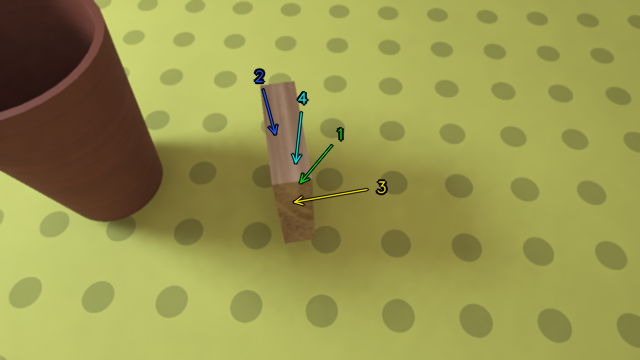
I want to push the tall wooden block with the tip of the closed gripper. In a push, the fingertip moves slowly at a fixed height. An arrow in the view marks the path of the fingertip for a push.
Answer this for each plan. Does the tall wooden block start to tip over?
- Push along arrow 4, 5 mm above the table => No
